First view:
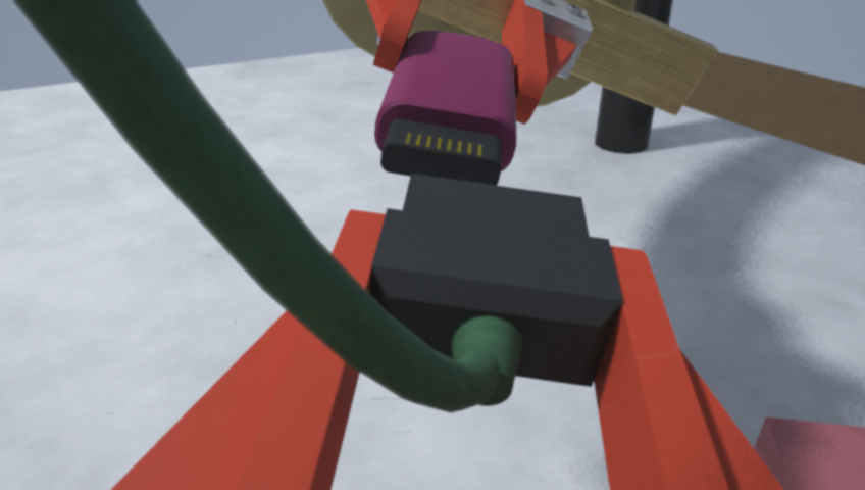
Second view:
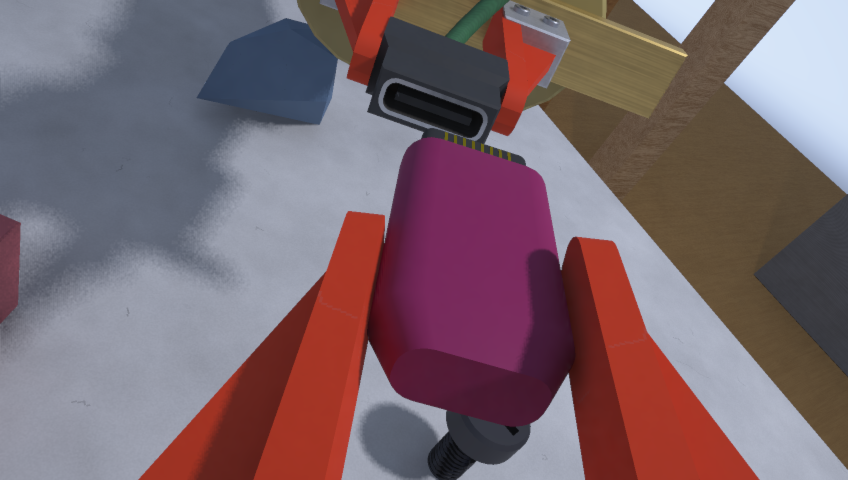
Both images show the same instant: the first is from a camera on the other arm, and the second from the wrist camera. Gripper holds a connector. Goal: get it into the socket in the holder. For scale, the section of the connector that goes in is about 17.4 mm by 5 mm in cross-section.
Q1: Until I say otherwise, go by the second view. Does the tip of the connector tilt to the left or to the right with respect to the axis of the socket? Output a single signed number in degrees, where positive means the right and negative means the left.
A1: 0
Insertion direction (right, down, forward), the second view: [0.07, -0.58, 0.81]
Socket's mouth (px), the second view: (433, 110)
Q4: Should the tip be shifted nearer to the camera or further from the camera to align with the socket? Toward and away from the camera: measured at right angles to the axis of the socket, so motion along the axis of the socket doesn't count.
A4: Nearer
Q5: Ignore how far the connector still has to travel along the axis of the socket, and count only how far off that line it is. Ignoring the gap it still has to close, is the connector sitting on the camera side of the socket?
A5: No
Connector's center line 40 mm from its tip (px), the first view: (456, 69)
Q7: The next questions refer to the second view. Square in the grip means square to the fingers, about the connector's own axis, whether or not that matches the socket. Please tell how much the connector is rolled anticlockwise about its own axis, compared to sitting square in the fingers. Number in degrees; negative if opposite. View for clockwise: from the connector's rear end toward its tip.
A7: -12
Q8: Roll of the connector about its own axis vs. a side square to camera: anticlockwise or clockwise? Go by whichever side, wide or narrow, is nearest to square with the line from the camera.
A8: Clockwise
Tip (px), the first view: (440, 166)
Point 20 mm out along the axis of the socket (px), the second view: (425, 165)
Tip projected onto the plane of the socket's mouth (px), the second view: (472, 125)
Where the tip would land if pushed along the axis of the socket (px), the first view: (433, 207)
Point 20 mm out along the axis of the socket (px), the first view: (492, 145)
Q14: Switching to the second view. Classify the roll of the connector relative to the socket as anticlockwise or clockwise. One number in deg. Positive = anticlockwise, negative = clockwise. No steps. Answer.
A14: +2
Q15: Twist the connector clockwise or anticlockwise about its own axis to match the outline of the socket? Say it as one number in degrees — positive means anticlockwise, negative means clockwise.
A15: -2
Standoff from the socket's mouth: 11.0 mm
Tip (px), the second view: (472, 154)
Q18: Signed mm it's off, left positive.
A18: -7.0 mm
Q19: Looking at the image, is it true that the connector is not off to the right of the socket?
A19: No
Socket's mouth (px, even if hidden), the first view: (490, 214)
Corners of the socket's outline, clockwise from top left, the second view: (389, 79), (486, 114), (474, 140), (380, 107)
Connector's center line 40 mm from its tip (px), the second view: (471, 322)
